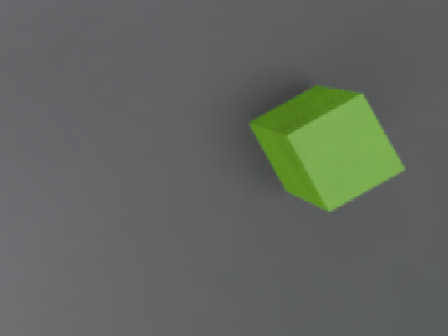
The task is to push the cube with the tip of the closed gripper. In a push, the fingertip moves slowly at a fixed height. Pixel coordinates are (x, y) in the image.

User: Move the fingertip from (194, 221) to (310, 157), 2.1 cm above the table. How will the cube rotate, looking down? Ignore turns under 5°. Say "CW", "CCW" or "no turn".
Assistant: no turn
